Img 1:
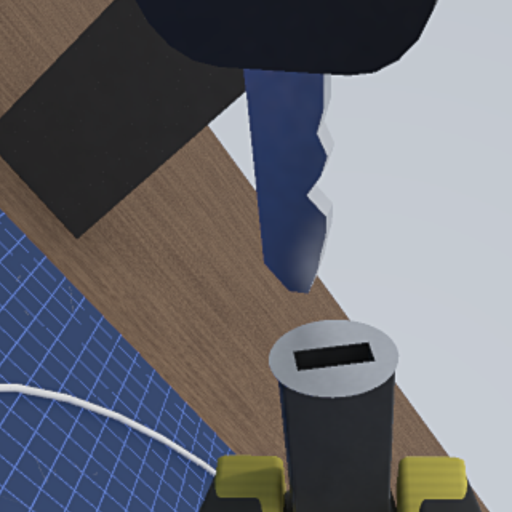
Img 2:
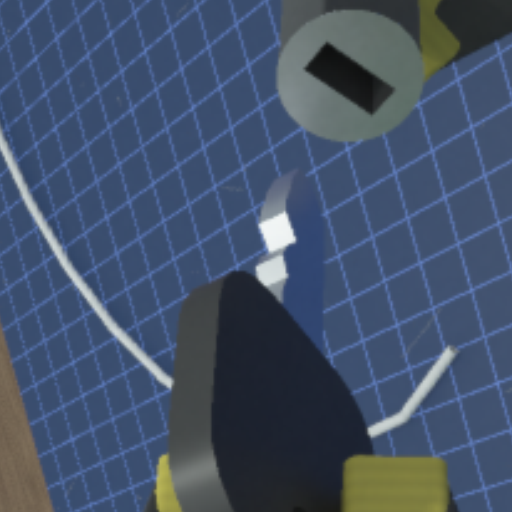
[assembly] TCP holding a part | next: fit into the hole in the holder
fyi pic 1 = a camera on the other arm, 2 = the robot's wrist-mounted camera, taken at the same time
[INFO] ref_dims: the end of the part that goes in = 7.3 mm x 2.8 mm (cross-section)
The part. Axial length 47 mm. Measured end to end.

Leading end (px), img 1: (301, 285)
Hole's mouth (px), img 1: (333, 356)
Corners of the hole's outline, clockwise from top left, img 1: (292, 351), (368, 342), (375, 361), (297, 371)
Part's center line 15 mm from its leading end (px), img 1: (293, 140)
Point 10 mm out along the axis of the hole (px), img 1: (330, 264)
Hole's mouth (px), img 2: (350, 79)
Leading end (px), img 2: (293, 181)
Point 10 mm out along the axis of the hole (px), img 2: (348, 153)
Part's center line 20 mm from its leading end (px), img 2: (289, 332)
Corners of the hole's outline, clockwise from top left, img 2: (326, 40), (396, 89), (372, 115), (303, 69)
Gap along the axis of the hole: 2.0 mm
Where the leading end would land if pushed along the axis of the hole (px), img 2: (293, 167)
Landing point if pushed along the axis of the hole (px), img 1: (303, 301)

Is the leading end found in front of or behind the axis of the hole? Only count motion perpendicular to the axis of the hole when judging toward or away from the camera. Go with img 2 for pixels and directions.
Behind

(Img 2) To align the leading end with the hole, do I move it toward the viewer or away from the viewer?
Toward

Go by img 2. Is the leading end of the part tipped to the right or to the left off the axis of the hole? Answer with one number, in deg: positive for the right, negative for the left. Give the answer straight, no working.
-1

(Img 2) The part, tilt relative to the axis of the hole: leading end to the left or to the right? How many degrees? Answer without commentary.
Left, 1°

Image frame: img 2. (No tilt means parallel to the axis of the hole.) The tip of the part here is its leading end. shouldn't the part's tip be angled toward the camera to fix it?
yes

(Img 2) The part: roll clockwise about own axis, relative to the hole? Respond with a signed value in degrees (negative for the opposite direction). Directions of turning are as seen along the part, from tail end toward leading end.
23

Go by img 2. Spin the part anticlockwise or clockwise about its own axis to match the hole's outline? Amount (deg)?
Anticlockwise, 23°

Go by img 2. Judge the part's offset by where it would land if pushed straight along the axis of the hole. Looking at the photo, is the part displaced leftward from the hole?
Yes

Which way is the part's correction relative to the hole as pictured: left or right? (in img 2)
Right
